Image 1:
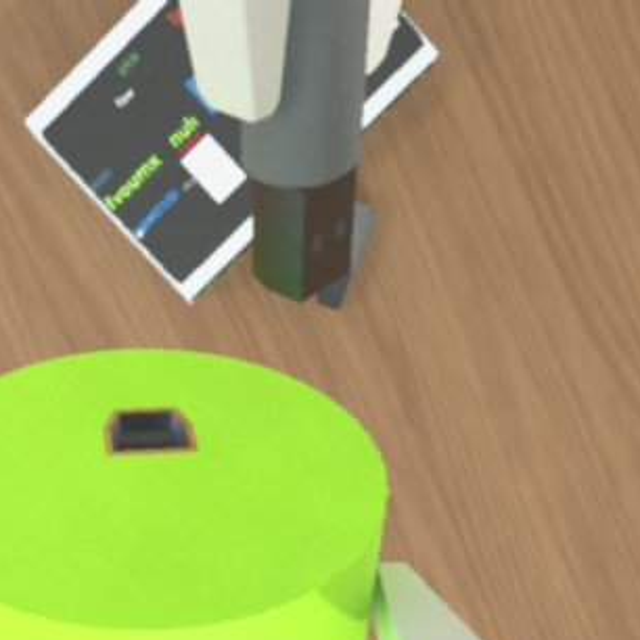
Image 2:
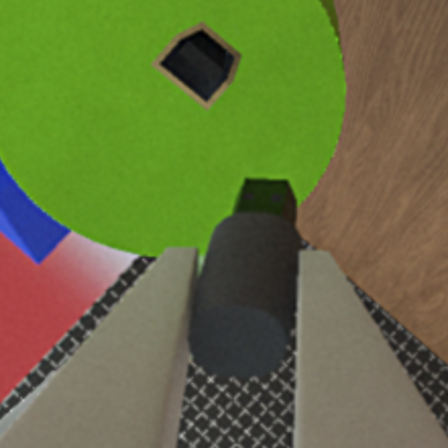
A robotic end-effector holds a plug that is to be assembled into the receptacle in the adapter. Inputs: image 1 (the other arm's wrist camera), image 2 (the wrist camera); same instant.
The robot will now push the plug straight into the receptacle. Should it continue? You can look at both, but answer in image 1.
No. Tilt the plug's back end 3 degrees right and 4 degrees away from the camera, pivoting on its tip. Twist it 41 degrees clockwise, as seen from its back end. Move the plug 15.3 mm left and 0.5 mm away from the camera. Then push it straight in.
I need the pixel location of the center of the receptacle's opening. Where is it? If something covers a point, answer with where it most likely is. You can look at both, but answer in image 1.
[148, 430]
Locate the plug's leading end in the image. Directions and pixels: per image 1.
[297, 277]
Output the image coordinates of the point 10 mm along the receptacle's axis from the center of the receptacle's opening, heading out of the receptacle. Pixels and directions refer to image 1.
[147, 351]
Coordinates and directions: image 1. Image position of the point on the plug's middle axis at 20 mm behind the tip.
[303, 75]
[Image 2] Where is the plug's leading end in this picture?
[266, 203]
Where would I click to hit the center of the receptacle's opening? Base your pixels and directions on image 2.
[200, 63]
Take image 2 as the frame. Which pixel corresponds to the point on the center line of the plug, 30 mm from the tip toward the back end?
[240, 325]
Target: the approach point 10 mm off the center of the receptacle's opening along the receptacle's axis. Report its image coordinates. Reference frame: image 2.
[196, 89]
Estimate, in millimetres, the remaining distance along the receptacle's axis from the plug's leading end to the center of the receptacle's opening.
19.2 mm
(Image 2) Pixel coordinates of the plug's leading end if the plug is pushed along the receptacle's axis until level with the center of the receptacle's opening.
[268, 144]
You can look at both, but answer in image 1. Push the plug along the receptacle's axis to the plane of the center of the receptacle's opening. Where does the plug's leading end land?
[284, 438]
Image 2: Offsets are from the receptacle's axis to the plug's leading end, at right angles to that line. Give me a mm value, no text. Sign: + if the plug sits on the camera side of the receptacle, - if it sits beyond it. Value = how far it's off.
-11.0
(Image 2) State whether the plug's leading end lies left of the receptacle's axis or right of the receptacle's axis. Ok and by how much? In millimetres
Right, 10.6 mm
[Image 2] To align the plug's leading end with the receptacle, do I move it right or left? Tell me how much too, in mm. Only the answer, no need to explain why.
Left, 10.6 mm
